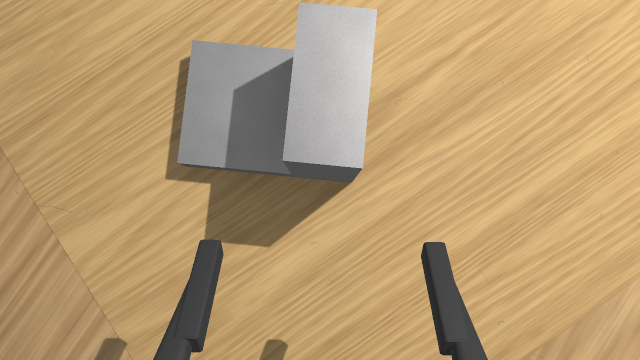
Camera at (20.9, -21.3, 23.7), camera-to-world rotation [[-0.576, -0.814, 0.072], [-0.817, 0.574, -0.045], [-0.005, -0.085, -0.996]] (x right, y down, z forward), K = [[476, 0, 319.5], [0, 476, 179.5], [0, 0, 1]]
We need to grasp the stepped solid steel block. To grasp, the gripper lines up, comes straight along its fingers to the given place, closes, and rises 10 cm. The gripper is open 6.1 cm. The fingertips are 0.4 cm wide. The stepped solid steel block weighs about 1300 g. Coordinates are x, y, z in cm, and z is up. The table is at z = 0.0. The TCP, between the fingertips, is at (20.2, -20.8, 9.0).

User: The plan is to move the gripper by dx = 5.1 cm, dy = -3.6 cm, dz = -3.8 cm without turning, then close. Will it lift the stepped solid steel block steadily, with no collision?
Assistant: Yes.

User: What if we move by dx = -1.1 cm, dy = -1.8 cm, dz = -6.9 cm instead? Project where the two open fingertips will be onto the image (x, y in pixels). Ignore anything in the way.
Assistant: (302, 235) and (437, 237)

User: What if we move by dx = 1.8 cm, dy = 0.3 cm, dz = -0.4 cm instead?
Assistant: (186, 206) and (379, 207)
